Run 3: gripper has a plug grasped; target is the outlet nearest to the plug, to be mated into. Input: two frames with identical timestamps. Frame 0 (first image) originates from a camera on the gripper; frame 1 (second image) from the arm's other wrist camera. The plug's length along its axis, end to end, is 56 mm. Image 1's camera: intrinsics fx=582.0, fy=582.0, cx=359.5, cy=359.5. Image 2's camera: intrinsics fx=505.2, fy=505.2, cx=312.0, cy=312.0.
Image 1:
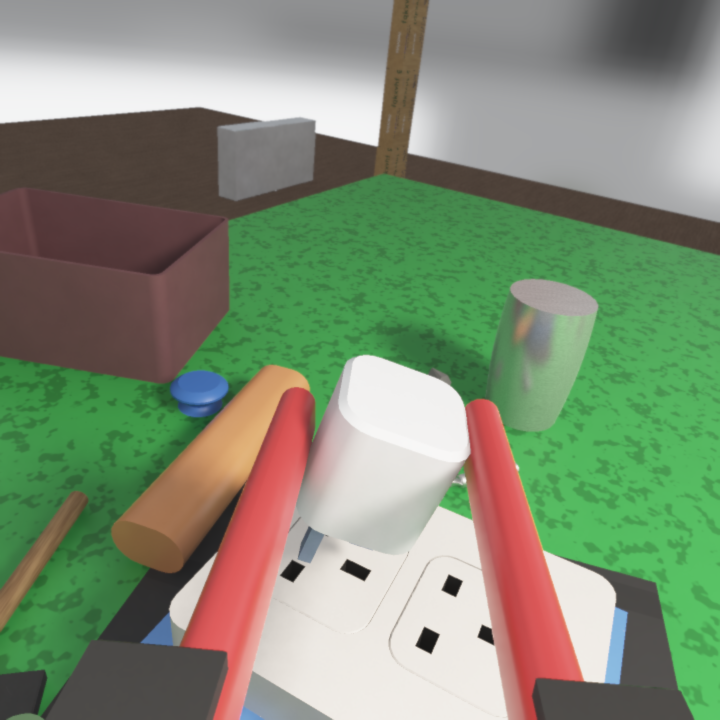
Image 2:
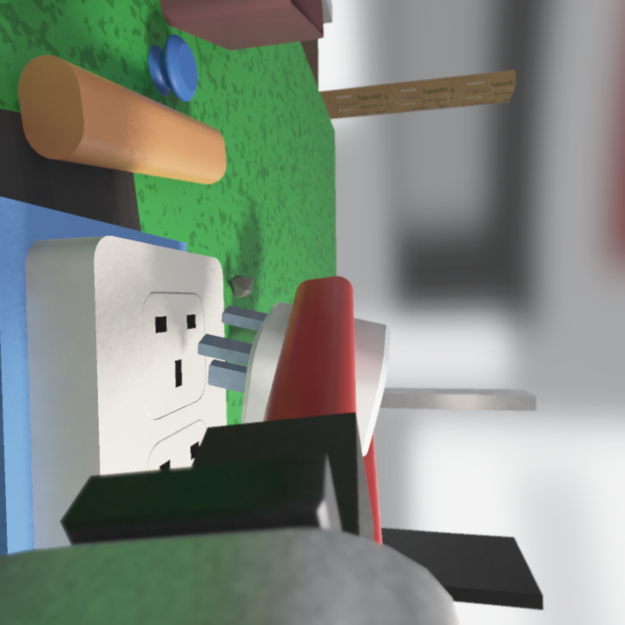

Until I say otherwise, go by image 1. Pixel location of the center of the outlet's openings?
(335, 560)
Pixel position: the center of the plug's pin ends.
(338, 535)
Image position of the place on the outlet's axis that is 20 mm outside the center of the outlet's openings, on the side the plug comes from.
(340, 516)
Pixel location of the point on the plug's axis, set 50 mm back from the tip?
(399, 416)
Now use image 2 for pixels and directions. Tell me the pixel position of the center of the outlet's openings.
(177, 351)
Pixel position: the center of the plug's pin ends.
(211, 352)
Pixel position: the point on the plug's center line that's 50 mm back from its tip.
(359, 386)
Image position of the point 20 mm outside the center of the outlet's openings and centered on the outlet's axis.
(234, 350)
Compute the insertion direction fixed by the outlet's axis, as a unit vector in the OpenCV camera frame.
[-0.98, 0.02, 0.20]
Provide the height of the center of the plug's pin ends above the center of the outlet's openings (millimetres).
12 mm
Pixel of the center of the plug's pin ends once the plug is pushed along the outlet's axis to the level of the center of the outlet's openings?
(176, 352)
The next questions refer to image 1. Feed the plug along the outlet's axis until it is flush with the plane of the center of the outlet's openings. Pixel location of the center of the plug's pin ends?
(335, 562)
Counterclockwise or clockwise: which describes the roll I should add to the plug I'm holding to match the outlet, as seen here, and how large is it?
Clockwise, 23°.
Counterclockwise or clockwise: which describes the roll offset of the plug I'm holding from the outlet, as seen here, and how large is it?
Counterclockwise, 23°.
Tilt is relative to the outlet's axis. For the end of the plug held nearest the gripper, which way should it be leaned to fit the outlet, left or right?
left
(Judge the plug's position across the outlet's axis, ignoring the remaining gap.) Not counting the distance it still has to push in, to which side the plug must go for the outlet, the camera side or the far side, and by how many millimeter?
To the far side, 1 mm.
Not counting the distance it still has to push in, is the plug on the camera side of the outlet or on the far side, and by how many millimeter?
On the camera side, 1 mm.
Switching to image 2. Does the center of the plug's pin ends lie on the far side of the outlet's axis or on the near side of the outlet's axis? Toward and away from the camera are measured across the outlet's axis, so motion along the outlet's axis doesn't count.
Near side
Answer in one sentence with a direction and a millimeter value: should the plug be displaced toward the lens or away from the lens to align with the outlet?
It should be displaced 1 mm away from the lens.
